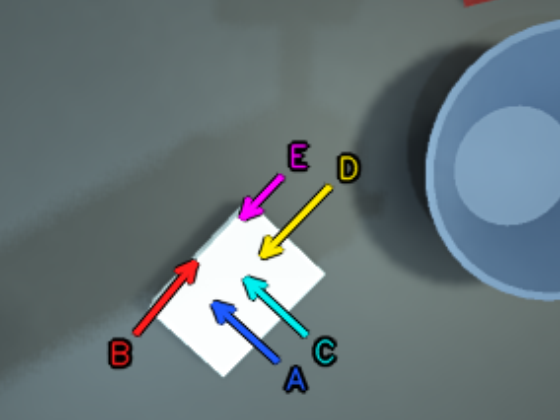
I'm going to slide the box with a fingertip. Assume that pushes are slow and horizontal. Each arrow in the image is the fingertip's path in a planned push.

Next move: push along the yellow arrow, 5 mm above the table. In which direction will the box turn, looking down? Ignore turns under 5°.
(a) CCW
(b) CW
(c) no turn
c
